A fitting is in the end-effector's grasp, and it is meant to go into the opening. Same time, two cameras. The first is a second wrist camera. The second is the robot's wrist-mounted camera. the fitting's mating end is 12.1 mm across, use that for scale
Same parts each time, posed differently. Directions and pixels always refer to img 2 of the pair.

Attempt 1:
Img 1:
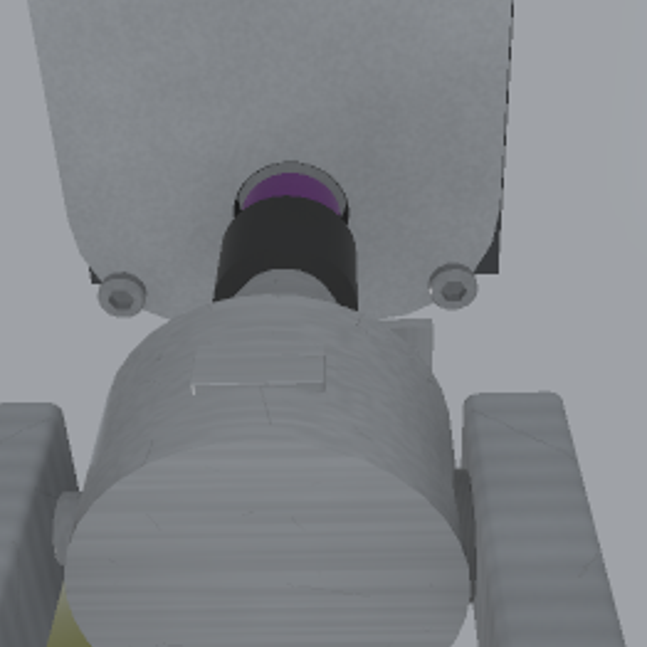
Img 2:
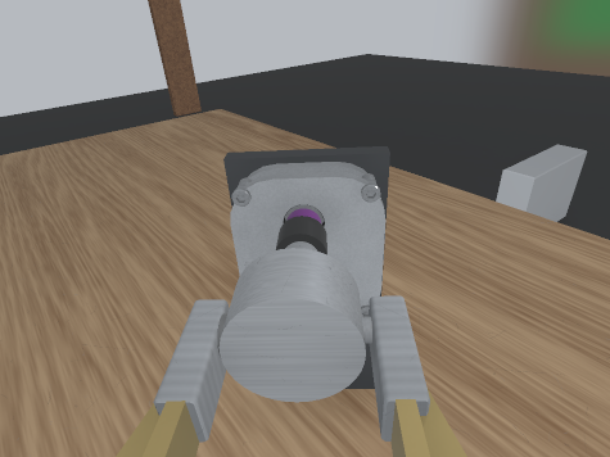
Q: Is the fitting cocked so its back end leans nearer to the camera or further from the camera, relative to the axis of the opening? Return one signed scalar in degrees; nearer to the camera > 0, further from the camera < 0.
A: 0

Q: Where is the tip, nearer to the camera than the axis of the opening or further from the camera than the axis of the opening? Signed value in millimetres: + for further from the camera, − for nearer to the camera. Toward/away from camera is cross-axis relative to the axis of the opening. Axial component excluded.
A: 0.0
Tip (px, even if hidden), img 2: (303, 223)
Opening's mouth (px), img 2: (304, 223)

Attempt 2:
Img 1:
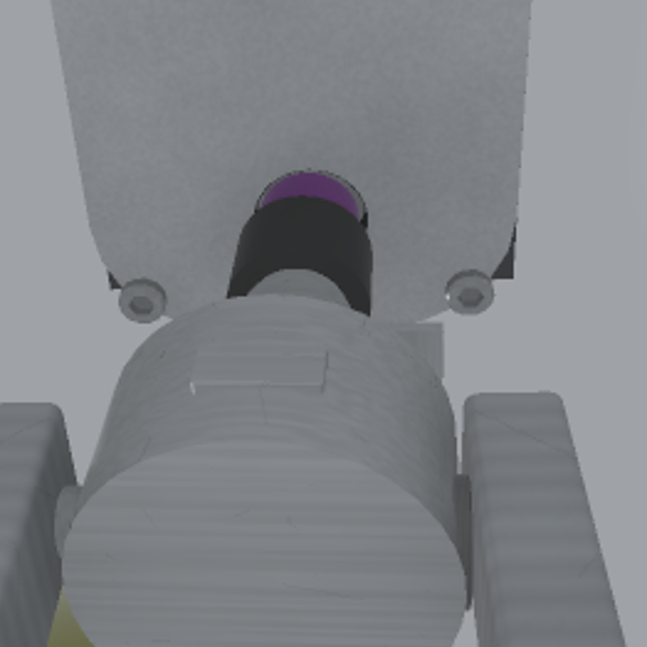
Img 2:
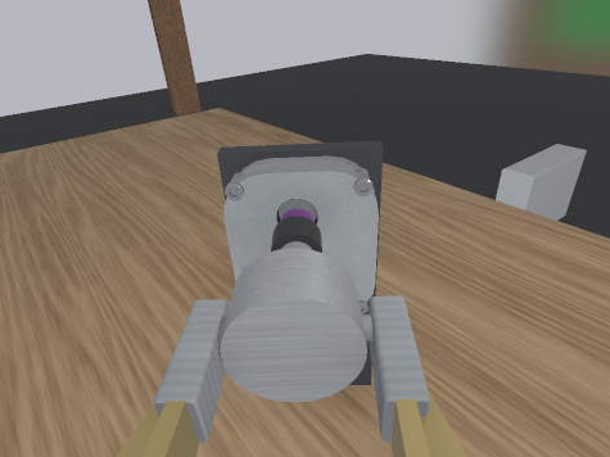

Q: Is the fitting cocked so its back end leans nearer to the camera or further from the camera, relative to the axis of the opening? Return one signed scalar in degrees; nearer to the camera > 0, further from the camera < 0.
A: 0

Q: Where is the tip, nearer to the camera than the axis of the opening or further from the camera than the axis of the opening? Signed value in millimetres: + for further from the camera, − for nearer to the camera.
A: 1.6
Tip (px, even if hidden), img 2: (297, 223)
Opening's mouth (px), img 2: (297, 217)
